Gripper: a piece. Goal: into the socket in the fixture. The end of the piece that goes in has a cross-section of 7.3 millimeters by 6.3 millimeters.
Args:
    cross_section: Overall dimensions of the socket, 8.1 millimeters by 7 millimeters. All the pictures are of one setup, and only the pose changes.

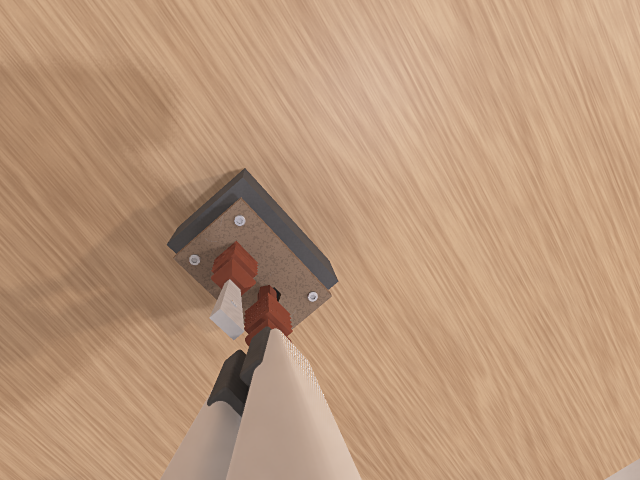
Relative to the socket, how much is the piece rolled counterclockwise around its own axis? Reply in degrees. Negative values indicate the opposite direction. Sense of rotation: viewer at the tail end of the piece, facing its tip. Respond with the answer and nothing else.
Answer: 0
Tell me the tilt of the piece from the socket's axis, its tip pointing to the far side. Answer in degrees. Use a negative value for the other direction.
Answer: -3
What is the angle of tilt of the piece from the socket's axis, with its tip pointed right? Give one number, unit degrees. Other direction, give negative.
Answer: 0
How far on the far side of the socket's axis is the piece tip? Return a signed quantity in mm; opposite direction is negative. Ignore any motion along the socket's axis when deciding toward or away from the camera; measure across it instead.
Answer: -2

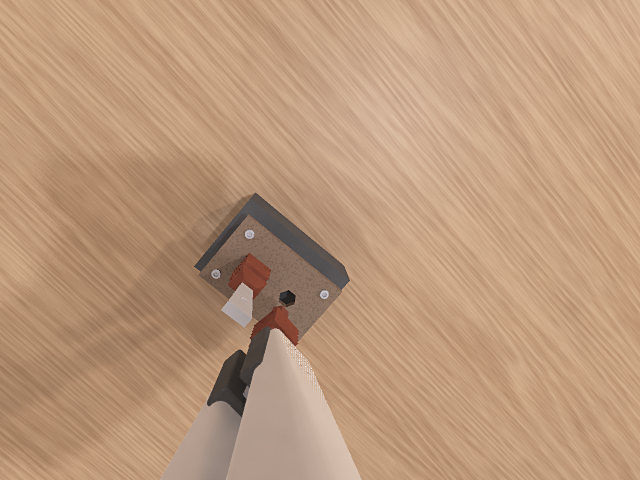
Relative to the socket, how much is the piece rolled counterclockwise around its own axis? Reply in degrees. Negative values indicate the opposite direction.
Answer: -10
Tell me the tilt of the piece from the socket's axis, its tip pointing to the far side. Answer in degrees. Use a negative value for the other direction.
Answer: 2
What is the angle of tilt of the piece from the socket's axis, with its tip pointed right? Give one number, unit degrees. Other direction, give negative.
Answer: 2
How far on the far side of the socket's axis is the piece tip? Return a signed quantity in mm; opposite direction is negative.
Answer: -1

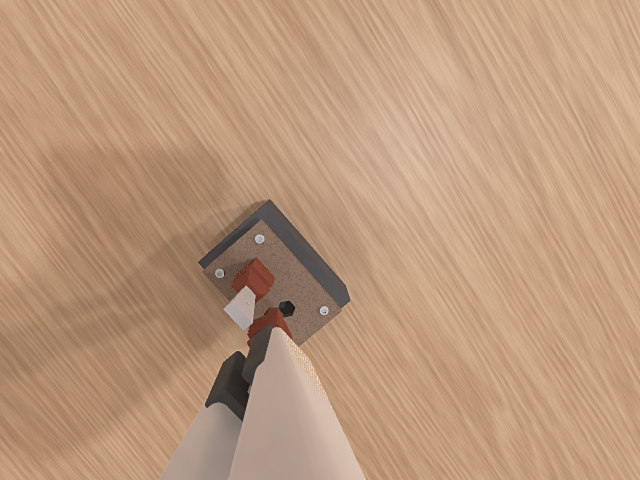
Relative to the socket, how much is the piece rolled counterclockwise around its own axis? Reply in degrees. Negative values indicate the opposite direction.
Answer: -15
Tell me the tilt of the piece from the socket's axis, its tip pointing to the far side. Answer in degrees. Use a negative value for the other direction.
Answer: 1
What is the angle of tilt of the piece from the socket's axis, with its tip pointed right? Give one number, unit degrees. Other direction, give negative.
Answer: -2
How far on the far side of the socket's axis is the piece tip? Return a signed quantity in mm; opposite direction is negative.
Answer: -2

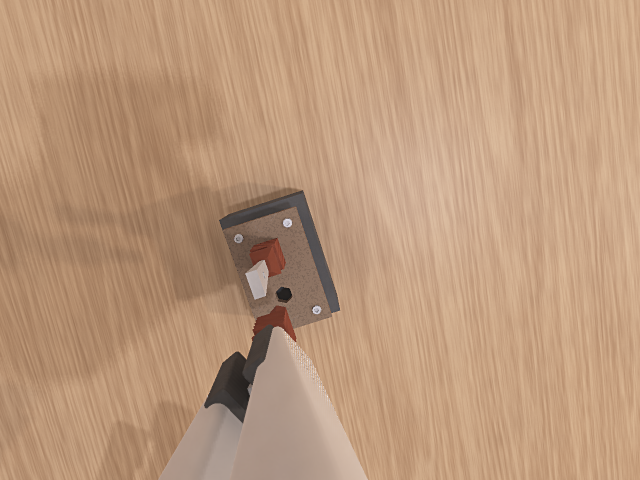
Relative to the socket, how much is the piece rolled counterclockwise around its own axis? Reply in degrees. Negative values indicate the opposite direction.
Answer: 0
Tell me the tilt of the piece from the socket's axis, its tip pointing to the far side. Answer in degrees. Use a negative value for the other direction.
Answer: 0
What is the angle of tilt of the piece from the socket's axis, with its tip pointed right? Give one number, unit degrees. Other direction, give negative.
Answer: 0
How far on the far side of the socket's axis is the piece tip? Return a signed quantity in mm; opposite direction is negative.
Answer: 0

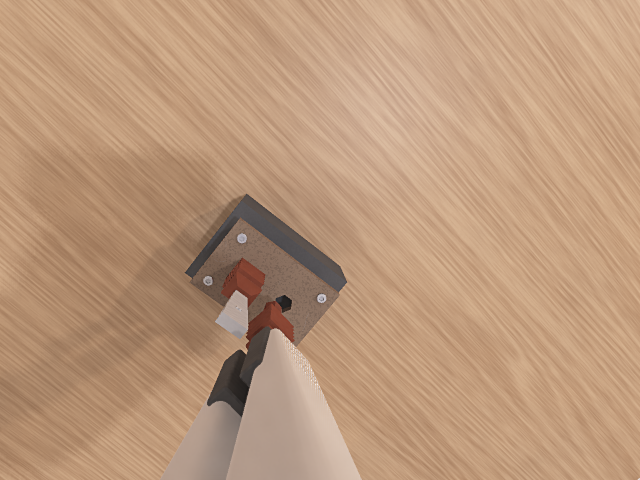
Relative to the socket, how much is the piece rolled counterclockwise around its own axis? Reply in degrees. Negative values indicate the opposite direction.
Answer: -10
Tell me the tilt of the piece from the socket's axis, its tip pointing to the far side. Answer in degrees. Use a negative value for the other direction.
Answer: 0
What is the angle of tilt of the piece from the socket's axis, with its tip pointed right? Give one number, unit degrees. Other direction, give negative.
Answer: 0
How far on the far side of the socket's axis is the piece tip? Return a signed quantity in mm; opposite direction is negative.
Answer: -2
